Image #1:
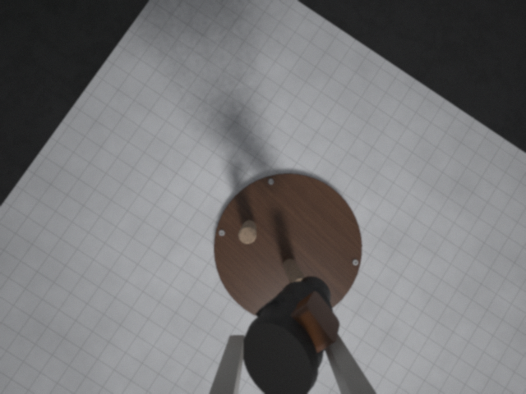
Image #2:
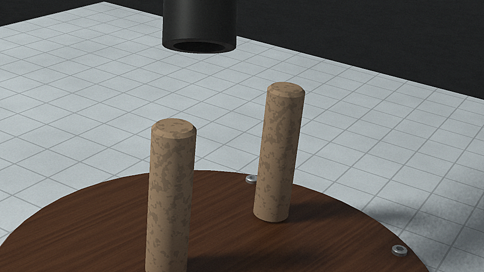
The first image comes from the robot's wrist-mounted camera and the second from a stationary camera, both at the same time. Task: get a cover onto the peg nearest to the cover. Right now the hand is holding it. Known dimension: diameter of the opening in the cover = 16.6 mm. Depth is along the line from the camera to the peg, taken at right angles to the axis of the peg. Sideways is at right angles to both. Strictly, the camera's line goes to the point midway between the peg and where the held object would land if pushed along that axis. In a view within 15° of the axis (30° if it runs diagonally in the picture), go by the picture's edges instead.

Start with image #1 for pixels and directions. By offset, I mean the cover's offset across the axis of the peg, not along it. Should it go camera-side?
No.
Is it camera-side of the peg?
Yes.
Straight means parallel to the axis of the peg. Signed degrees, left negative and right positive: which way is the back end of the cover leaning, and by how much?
-25°
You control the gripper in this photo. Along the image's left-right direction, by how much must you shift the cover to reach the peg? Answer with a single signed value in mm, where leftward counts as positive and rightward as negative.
+6 mm
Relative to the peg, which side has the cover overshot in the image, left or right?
Right
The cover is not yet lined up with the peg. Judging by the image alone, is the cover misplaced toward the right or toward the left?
Toward the right
